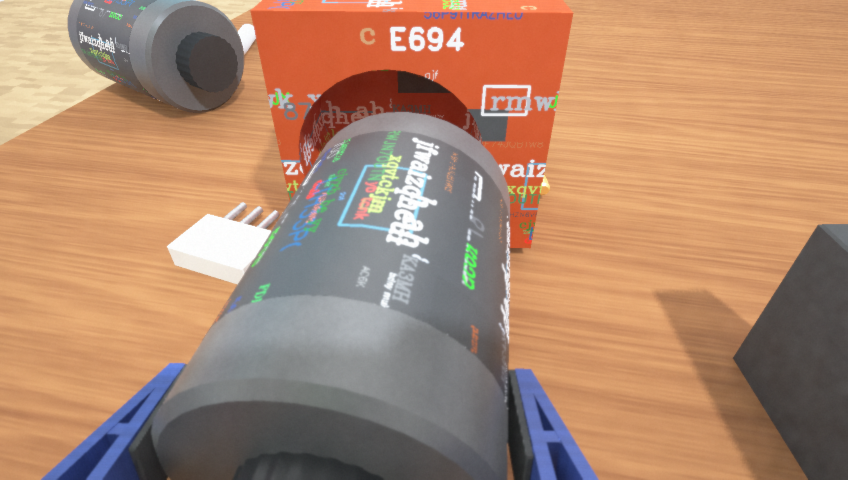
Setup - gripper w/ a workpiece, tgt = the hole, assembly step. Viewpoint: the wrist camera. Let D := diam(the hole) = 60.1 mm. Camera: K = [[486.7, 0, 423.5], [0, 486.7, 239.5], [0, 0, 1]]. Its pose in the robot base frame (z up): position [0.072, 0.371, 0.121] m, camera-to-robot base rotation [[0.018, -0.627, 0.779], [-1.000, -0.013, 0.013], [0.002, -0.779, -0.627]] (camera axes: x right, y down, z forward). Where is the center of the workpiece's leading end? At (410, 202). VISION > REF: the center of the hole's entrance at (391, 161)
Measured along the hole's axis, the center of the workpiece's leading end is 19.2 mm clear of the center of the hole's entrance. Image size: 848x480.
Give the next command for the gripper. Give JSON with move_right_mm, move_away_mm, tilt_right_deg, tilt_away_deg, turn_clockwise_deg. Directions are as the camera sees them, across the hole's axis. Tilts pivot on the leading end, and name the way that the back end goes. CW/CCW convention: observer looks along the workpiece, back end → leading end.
{"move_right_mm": -7.1, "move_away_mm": -2.0, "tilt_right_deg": 7, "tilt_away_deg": -1, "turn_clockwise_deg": 0}
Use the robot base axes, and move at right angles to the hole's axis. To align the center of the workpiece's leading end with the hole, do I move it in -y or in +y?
+y
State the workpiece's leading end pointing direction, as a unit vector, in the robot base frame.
[0.99, -0.12, 0.00]
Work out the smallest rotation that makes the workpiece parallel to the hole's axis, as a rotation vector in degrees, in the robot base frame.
[0, 0, 7]
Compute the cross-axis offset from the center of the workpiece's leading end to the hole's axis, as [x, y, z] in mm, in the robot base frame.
[0.0, 6.8, 2.8]
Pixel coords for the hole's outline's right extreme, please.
(481, 171)
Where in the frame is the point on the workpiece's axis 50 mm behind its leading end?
(373, 329)
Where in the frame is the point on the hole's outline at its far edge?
(385, 233)
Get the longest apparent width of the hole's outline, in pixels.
186 px
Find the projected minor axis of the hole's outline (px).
162 px
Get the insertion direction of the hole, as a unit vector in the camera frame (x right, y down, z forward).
[0.02, -0.63, 0.78]
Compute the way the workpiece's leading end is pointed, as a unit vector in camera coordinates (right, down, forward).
[0.14, -0.62, 0.77]
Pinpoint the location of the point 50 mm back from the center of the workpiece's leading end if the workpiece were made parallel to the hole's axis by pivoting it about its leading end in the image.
(401, 331)
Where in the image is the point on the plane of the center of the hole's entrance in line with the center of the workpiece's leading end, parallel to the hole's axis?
(412, 169)
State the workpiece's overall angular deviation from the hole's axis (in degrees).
7.1 deg
